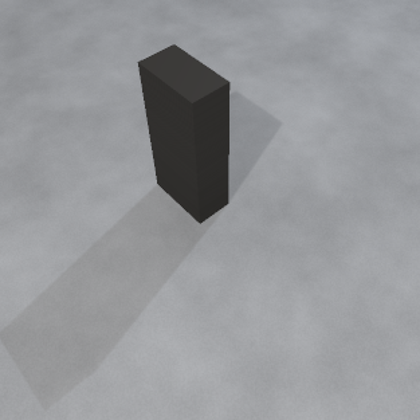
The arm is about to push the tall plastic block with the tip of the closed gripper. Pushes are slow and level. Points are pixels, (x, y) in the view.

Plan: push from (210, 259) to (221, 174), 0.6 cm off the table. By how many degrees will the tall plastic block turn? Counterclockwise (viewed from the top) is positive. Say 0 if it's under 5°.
34
